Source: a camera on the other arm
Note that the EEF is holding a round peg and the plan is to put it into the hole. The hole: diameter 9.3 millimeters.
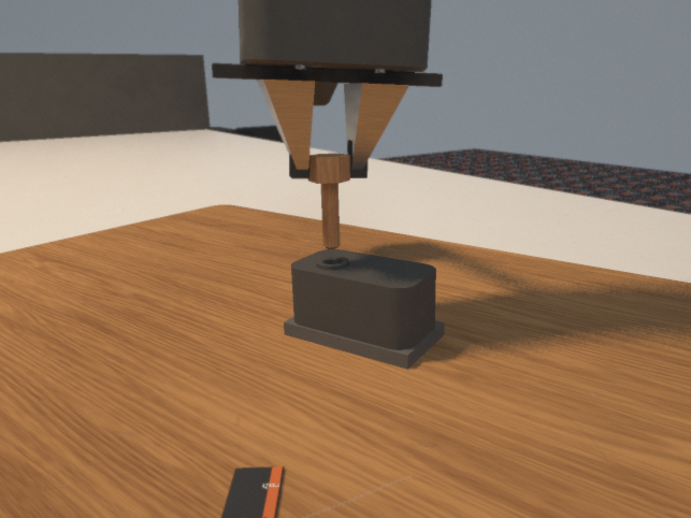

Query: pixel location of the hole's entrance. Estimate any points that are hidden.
(332, 261)

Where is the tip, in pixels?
(331, 247)

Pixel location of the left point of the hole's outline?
(323, 261)

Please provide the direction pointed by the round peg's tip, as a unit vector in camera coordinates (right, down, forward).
[0.02, 0.97, 0.25]

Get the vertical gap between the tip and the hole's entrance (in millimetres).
6.6 mm

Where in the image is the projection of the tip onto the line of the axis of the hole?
(332, 248)

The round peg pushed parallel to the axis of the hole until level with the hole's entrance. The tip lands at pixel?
(332, 260)

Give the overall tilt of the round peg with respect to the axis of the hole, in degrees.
2 degrees
